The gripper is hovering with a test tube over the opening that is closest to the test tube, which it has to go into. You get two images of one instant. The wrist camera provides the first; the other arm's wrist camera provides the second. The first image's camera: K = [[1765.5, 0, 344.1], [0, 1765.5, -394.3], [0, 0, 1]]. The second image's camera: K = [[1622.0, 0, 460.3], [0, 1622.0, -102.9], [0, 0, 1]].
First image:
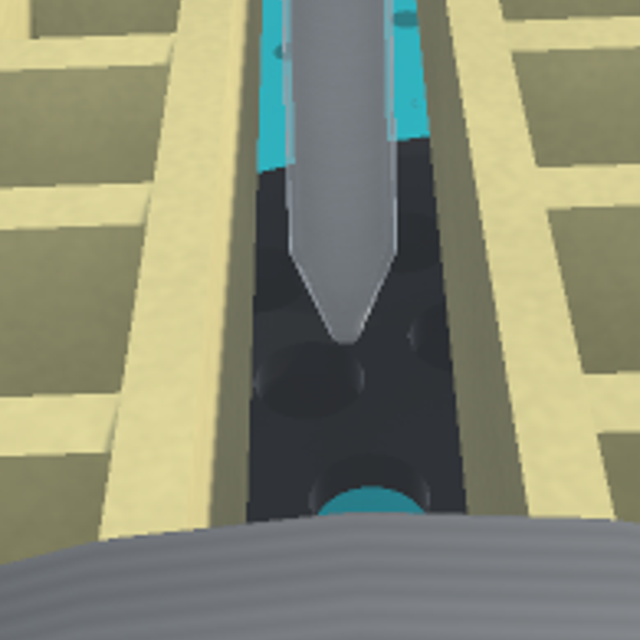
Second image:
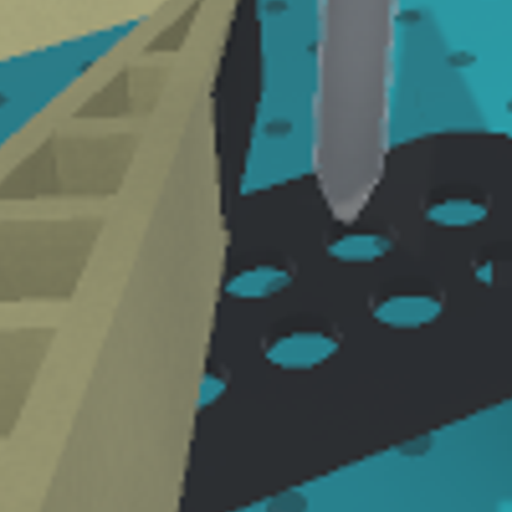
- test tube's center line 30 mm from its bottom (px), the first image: (338, 47)
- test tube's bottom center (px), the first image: (345, 335)

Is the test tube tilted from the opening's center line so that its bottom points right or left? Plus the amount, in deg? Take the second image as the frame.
left, 7 degrees

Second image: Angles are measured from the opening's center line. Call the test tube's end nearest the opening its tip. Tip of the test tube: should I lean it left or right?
Right.
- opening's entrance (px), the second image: (359, 236)
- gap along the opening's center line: 6.8 mm
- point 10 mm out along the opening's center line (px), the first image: (305, 294)
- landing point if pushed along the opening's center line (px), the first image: (347, 392)

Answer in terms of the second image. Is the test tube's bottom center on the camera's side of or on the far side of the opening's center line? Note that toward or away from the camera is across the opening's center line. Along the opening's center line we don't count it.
camera's side

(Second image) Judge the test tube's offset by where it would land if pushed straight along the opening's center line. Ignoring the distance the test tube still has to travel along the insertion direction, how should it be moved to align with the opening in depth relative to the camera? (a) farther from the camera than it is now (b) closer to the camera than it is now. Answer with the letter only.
a
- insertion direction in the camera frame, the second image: [0.03, 0.90, 0.44]
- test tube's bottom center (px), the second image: (345, 217)
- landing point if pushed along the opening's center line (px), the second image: (348, 253)
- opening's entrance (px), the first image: (309, 379)
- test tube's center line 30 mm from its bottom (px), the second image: (356, 44)
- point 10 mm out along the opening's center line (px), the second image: (355, 183)
